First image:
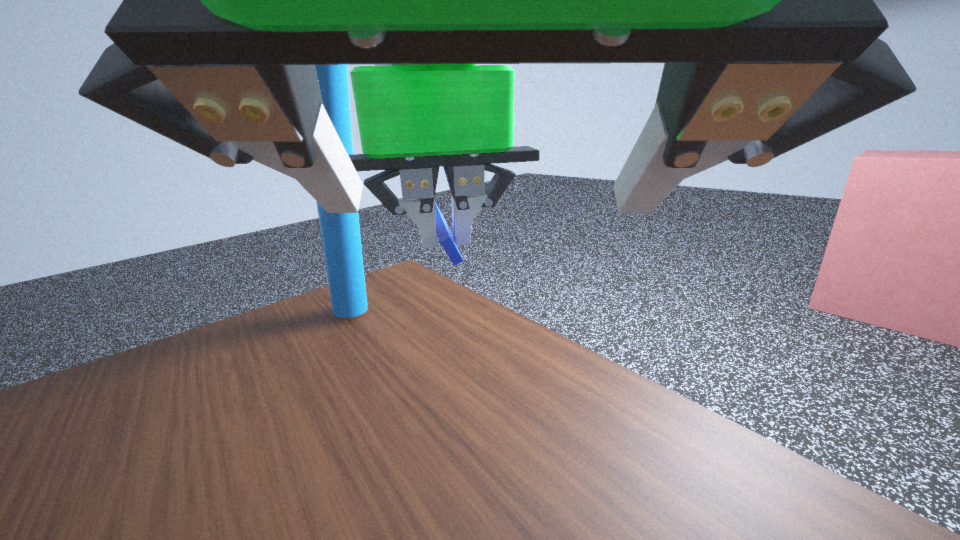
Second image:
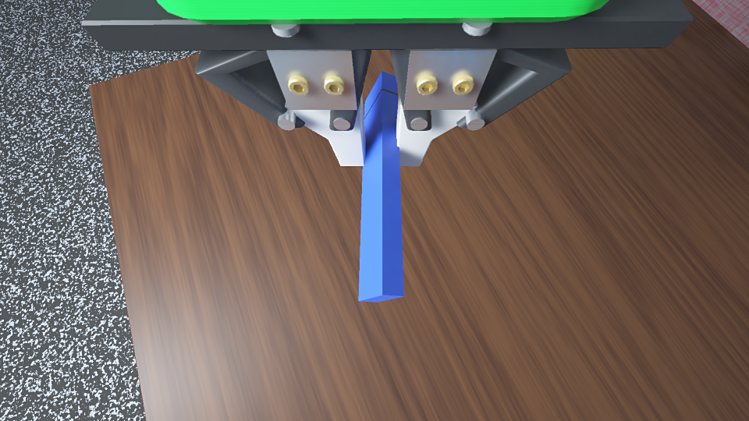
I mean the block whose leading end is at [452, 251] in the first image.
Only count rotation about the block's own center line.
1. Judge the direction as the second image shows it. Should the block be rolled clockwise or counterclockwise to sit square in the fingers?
counterclockwise
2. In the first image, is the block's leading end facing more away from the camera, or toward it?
toward
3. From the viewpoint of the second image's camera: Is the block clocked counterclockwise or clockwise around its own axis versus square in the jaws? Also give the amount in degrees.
clockwise, 25°
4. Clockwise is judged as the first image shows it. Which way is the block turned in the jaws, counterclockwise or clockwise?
counterclockwise
